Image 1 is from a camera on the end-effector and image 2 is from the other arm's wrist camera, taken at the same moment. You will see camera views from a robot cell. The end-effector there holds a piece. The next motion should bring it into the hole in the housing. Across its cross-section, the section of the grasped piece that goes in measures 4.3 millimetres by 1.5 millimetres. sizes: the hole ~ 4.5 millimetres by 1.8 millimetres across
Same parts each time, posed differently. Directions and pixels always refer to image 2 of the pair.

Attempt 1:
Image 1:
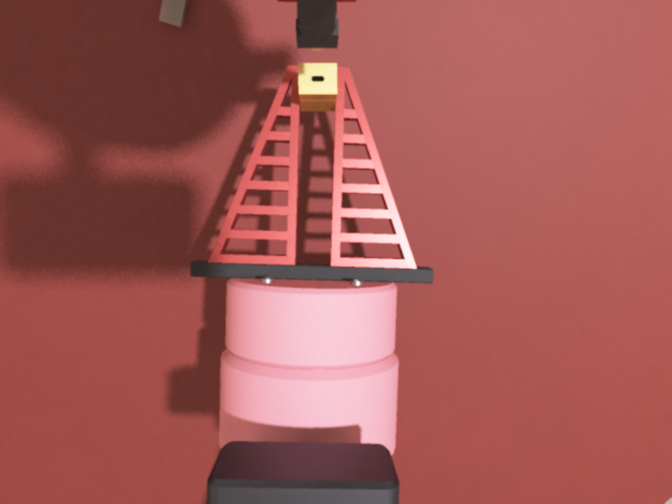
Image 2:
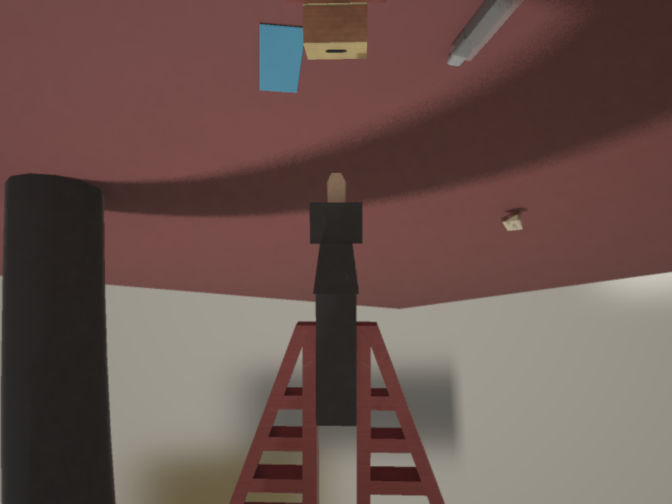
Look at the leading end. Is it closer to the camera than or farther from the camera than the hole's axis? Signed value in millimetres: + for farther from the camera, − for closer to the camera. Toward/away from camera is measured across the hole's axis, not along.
0.0
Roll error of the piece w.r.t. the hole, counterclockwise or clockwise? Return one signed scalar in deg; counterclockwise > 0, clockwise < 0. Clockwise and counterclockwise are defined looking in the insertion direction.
0
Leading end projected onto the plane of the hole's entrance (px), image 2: [336, 51]
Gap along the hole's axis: 27.8 mm

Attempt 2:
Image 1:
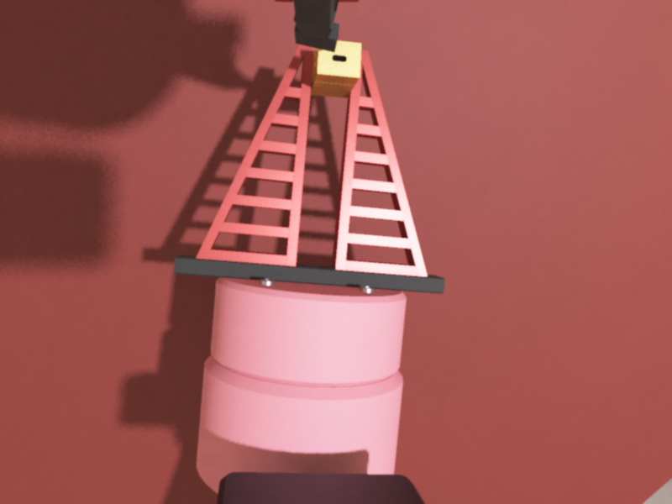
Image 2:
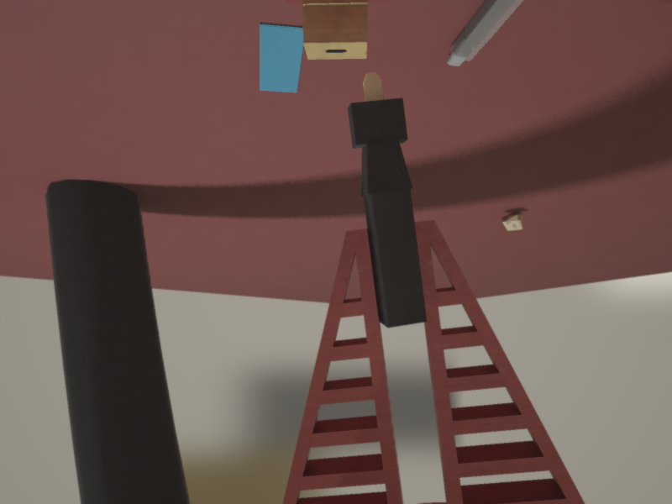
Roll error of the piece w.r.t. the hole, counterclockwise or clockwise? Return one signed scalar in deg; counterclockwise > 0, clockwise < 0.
-10
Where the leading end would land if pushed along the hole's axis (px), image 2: [371, 50]
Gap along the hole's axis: 5.0 mm
